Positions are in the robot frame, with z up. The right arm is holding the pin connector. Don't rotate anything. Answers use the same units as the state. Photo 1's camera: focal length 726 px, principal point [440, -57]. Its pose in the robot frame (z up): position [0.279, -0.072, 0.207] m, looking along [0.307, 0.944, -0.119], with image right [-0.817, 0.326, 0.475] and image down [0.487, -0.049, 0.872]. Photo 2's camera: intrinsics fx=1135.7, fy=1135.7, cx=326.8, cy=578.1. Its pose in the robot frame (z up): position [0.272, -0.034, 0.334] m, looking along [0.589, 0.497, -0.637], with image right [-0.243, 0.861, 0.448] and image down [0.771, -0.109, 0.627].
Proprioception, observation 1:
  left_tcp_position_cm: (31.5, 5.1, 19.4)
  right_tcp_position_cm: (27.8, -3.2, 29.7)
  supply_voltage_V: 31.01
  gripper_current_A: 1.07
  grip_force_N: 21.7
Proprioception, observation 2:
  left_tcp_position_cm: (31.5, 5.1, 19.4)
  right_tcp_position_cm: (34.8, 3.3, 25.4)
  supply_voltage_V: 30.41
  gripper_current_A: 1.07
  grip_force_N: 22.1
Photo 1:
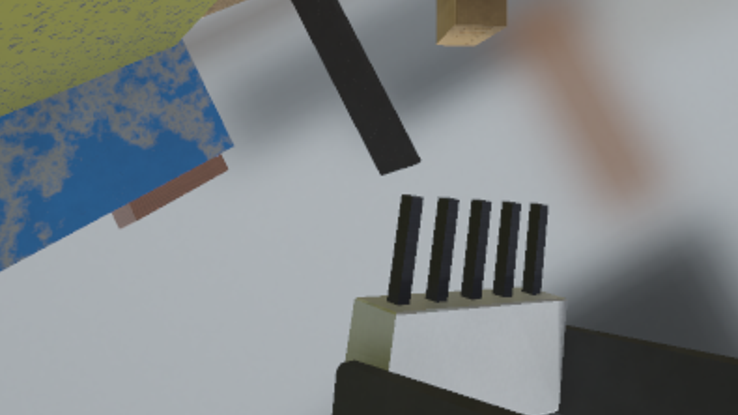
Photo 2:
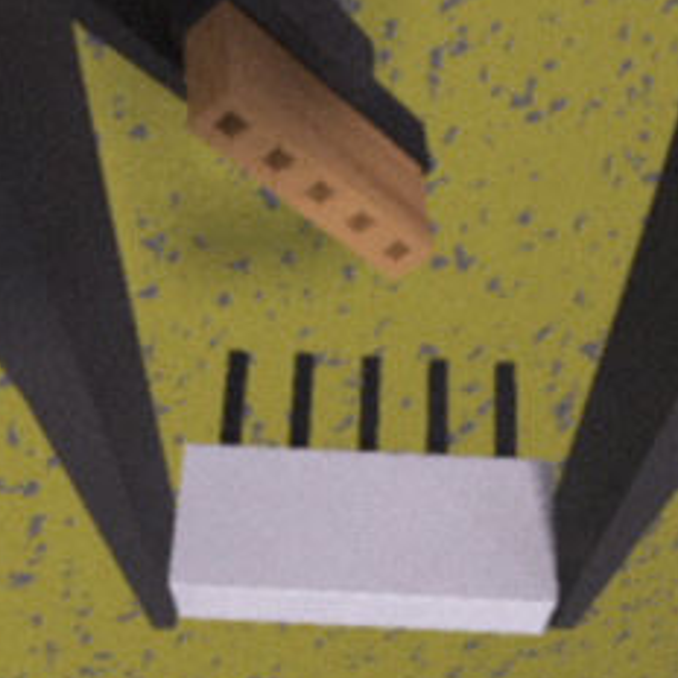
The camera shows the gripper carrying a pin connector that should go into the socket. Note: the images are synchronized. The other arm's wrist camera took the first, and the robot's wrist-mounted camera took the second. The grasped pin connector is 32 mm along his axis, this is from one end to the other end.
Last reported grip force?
22.1 N

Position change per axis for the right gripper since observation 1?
(7.0, 6.5, -4.3)

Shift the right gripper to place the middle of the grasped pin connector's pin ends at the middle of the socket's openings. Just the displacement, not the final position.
(-1.0, 0.3, -2.5)
